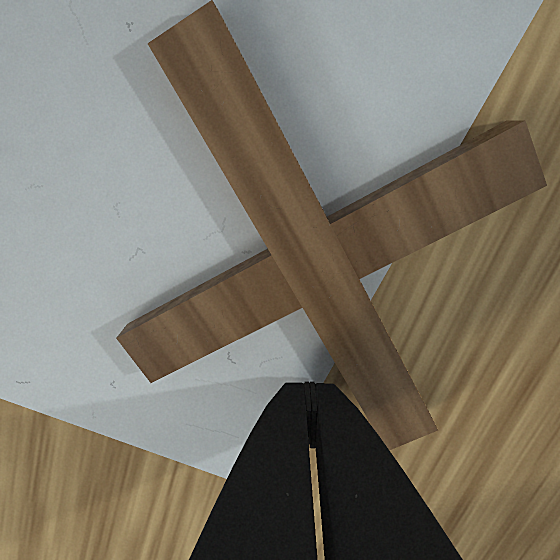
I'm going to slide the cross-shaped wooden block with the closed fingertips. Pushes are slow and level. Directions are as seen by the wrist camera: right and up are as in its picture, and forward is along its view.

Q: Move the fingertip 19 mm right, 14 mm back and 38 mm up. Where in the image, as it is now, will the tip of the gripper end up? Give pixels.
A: [370, 294]

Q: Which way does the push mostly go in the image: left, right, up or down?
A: up

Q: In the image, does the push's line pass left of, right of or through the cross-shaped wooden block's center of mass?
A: Right of it

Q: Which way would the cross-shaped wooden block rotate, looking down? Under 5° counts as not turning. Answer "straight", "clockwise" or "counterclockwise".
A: counterclockwise
